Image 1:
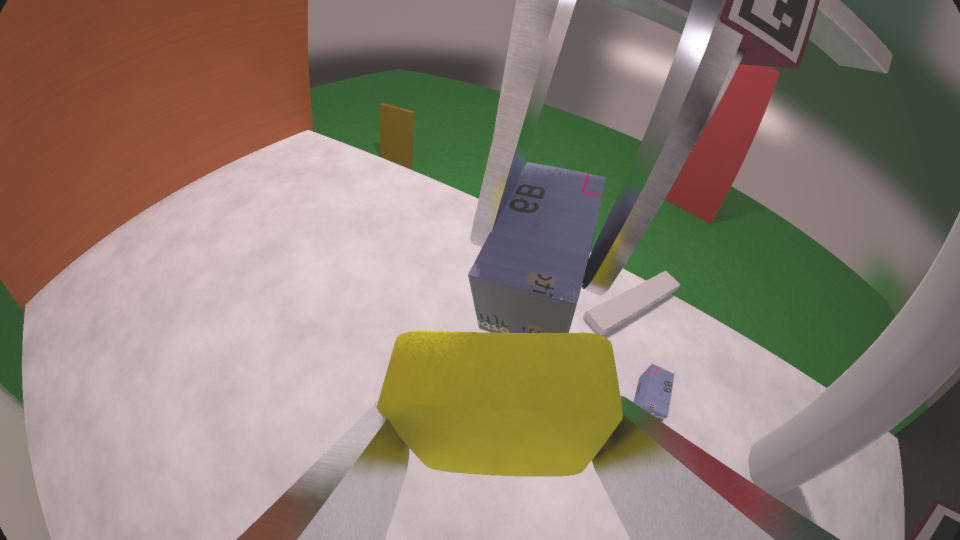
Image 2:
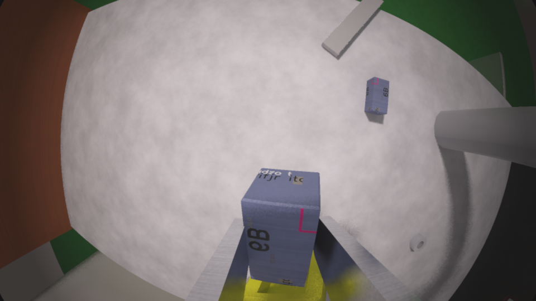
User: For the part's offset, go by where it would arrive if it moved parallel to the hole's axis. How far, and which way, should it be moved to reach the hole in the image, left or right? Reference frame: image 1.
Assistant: 1.9 mm left

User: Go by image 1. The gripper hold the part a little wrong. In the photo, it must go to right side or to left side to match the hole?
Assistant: Left side

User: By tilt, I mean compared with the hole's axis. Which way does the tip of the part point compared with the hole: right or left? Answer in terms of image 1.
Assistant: Left

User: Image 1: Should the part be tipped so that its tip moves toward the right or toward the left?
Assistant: Its tip should move toward the right.

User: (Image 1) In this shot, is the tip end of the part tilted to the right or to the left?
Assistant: It's tilted to the left.

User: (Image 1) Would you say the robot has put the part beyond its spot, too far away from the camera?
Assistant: No

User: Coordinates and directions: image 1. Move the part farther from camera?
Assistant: Yes

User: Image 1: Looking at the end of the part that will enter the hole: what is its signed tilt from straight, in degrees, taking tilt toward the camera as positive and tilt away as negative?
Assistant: -9°

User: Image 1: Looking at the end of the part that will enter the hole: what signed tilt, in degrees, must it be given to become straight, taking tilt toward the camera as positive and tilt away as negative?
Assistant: 9°

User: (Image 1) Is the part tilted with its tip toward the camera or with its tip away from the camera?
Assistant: It's tilted 9° with its tip away from the camera.
